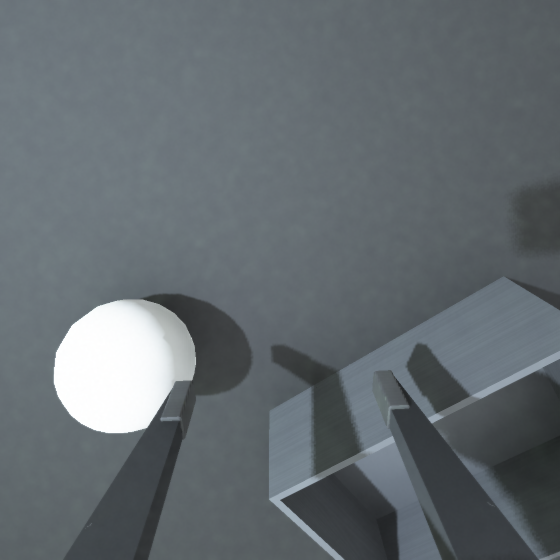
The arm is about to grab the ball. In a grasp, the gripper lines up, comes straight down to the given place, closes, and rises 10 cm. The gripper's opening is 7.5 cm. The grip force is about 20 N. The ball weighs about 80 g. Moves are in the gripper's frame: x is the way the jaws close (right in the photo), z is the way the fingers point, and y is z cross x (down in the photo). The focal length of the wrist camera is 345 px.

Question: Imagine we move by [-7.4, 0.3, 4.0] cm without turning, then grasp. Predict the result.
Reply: It's held firmly, and lifts cleanly.
